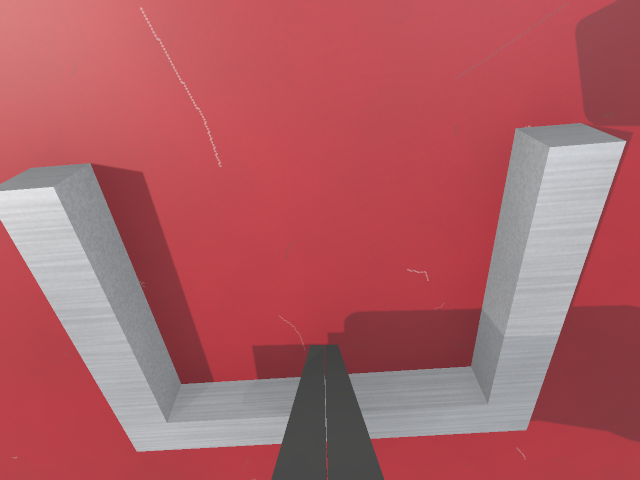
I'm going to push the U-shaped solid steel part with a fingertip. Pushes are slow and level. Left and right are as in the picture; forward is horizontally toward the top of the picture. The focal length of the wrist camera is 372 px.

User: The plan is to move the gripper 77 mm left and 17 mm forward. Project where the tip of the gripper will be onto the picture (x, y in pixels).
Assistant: (58, 313)

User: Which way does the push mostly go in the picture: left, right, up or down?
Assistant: left

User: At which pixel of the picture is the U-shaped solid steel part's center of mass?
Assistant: (320, 353)

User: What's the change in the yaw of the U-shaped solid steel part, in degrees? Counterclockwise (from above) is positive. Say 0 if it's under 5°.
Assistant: 0

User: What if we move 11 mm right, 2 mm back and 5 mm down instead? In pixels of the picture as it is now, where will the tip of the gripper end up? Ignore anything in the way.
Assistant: (356, 344)
